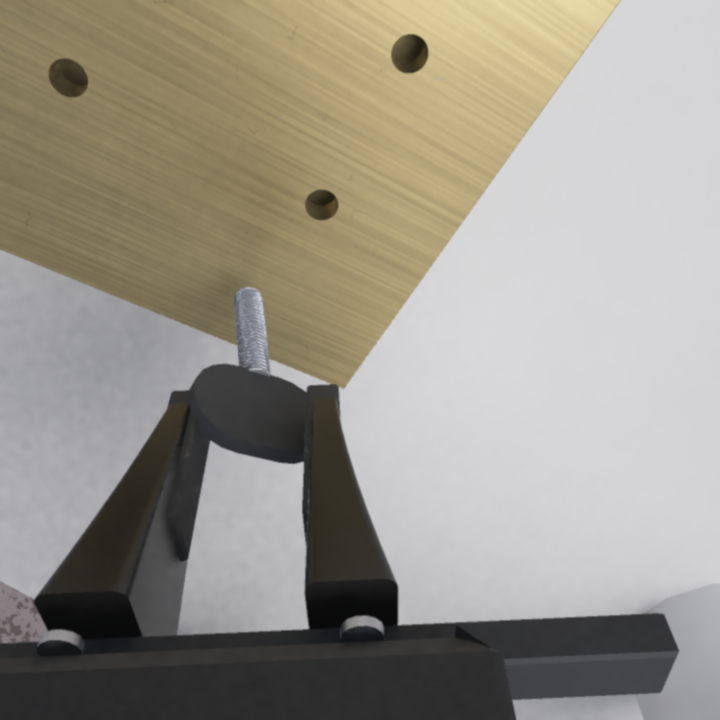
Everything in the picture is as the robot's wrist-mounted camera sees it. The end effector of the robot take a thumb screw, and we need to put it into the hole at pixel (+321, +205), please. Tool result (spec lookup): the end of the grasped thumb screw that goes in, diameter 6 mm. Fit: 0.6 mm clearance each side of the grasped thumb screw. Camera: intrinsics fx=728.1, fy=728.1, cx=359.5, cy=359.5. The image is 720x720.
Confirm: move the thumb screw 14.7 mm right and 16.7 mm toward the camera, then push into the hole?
No. Tilt the thumb screw's tail end 7 degrees left and 6 degrees toward the camera, pivoting on its tip. Then make that move, and slide it straight in.
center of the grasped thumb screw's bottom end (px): (247,297)
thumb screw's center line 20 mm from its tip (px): (254,362)
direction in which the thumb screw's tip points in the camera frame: [-0.17, -0.68, 0.71]
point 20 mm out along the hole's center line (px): (323,250)
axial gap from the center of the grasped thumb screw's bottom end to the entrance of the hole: 11.6 mm
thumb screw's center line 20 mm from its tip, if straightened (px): (241,354)
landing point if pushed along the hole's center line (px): (251,269)
